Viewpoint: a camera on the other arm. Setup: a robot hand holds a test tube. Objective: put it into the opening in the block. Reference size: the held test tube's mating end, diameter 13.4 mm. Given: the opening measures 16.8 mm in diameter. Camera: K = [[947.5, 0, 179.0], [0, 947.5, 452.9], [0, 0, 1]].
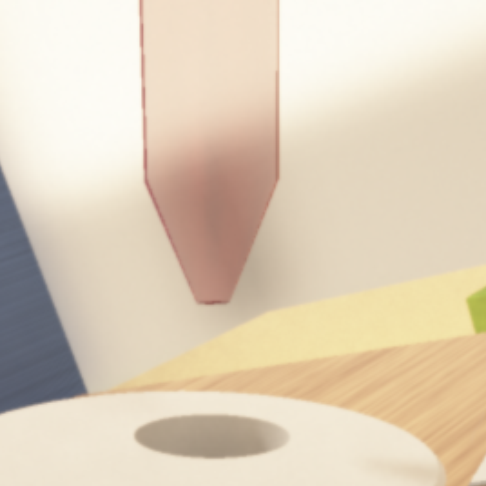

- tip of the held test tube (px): (213,302)
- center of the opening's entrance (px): (211,434)
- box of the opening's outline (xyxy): [134, 414, 290, 458]
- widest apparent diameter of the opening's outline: 156 px
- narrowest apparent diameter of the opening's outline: 44 px
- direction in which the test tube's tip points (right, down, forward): [0.02, 0.97, 0.24]
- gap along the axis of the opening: 0.0141 m
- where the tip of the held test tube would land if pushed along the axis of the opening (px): (211,434)
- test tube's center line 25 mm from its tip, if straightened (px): (215,38)
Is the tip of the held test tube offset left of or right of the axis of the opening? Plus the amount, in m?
0.0000 m
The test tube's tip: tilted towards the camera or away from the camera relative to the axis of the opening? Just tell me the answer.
towards
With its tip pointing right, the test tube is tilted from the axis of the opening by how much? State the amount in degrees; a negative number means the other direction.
1
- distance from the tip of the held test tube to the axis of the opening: 0.0000 m
